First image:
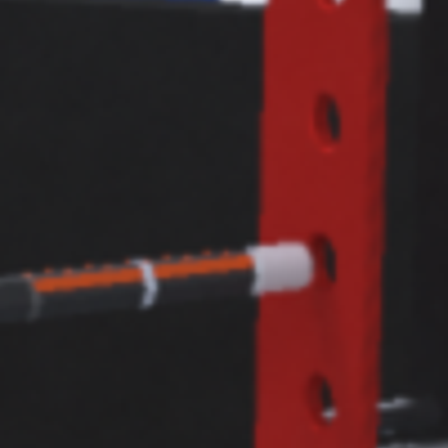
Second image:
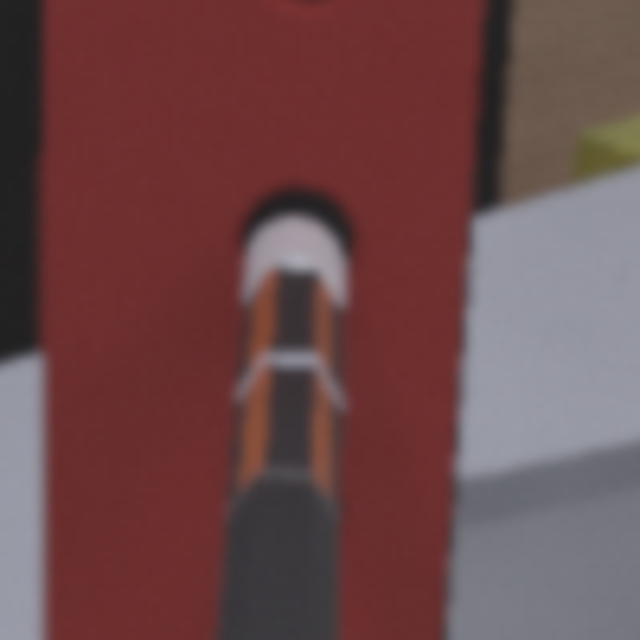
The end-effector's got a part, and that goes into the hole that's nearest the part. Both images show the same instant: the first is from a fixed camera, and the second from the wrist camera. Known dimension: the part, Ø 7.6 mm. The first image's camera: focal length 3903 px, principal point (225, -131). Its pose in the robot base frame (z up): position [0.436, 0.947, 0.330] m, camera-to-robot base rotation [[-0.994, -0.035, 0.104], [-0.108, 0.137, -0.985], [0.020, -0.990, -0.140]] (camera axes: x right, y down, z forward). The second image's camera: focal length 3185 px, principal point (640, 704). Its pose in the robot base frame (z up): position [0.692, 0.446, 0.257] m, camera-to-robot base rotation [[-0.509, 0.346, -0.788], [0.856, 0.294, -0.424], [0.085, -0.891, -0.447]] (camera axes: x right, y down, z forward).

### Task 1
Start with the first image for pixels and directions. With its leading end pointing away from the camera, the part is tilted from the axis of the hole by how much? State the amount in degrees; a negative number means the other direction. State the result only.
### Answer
0

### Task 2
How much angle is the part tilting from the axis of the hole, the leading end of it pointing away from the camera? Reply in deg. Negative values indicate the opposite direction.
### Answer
0

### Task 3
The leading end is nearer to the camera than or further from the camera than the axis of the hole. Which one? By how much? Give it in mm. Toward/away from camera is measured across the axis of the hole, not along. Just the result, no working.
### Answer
0.2 mm further
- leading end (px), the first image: (304, 264)
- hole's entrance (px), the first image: (320, 262)
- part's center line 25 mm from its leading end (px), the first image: (175, 279)
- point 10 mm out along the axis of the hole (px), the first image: (270, 268)
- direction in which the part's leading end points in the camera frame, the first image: [0.87, -0.05, 0.49]
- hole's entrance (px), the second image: (297, 245)
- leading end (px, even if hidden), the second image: (294, 259)
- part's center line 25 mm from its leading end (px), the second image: (289, 369)
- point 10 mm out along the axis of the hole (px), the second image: (296, 286)
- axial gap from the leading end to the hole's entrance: 3.1 mm
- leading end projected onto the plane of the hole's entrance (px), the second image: (295, 247)
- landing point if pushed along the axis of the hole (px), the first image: (320, 262)
